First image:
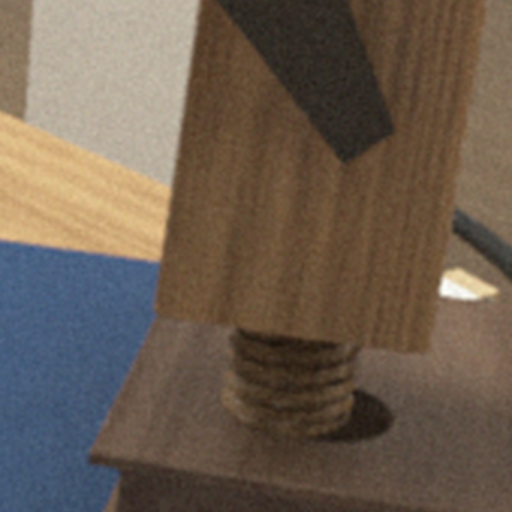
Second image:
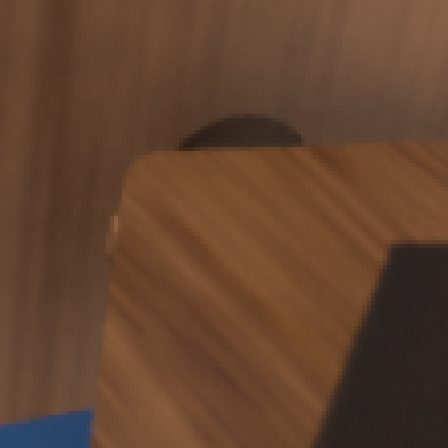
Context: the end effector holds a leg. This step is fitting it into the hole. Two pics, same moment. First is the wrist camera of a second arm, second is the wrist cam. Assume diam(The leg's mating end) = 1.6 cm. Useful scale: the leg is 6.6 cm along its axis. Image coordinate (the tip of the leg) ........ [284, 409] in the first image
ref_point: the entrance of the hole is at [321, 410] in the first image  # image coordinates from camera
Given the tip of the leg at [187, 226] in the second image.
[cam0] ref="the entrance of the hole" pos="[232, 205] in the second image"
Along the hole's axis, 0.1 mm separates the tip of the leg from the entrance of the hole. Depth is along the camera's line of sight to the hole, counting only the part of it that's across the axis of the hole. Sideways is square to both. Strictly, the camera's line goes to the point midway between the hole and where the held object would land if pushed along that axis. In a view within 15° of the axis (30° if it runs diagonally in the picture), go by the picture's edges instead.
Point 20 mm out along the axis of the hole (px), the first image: [347, 254]
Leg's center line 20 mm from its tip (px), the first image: [309, 253]
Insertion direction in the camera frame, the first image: [-0.04, 0.84, 0.54]
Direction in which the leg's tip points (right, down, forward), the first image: [-0.04, 0.84, 0.54]
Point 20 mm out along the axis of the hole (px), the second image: [355, 321]
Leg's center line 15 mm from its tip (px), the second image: [275, 314]
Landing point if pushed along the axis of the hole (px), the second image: [186, 225]
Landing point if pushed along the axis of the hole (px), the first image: [284, 410]
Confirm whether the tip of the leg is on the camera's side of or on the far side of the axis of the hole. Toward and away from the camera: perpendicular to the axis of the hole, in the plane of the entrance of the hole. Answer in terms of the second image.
Camera's side
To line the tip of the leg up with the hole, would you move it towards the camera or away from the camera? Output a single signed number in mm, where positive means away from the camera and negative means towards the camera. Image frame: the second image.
2
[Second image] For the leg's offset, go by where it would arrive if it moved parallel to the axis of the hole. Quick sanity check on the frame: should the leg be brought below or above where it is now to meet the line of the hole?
Above
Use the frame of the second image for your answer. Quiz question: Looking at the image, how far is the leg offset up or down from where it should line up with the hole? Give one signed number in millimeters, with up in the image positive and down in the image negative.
-4 mm
